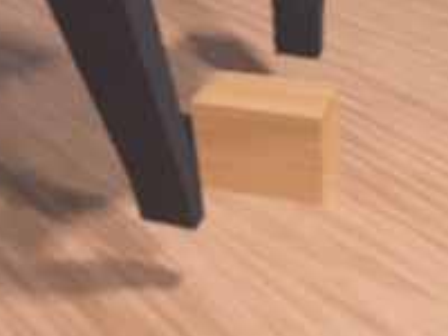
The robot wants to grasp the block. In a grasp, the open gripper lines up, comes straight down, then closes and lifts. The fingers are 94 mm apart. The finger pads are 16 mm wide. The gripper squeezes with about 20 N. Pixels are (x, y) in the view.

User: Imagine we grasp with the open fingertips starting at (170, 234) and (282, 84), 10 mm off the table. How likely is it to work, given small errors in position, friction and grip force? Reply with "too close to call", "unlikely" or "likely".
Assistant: likely
